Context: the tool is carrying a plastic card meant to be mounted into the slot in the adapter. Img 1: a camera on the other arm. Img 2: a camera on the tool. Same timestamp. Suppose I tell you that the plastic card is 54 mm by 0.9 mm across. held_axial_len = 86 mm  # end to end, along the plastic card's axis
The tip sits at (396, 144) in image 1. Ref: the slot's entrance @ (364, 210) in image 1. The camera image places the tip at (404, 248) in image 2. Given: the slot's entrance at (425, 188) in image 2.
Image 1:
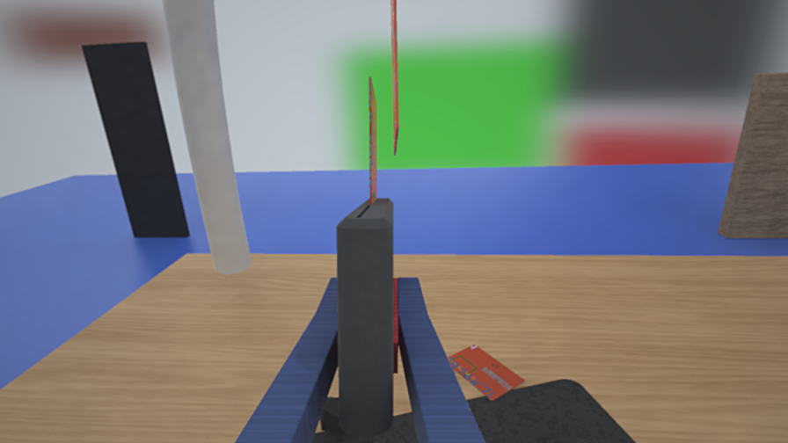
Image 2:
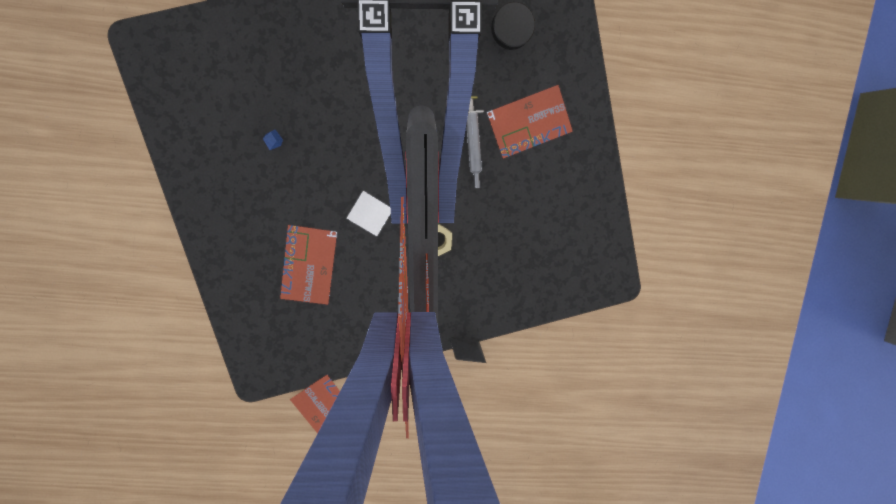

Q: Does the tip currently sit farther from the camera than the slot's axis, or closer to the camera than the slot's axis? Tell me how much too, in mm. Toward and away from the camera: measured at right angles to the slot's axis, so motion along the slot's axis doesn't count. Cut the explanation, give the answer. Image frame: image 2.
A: farther, 22.6 mm
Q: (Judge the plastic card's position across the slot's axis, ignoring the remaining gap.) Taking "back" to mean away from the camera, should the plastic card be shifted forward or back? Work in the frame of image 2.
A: forward
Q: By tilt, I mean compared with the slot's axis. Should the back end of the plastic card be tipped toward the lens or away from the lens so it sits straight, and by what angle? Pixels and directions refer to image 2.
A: Toward the lens, 5.8°
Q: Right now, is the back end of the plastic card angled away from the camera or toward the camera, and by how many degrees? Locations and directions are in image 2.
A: Away from the camera, 5.8 degrees
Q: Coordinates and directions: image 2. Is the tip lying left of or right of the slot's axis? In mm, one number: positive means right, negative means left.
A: -9.6
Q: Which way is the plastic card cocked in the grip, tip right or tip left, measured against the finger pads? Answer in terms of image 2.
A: left
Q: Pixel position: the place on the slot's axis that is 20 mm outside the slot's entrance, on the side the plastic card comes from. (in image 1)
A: (364, 149)
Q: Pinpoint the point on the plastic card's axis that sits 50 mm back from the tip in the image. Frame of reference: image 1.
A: (393, 12)
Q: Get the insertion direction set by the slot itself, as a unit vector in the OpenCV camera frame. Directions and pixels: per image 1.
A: [0.00, 1.00, 0.10]
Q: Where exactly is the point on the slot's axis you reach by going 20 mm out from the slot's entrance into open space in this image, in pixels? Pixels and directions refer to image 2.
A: (426, 201)
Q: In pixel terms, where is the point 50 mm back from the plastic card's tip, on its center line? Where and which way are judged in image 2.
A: (404, 313)
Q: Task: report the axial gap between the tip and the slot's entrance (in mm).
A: 23.5 mm
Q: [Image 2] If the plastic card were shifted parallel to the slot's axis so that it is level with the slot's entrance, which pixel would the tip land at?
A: (406, 230)
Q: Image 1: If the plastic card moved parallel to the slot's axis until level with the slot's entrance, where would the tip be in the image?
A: (396, 206)
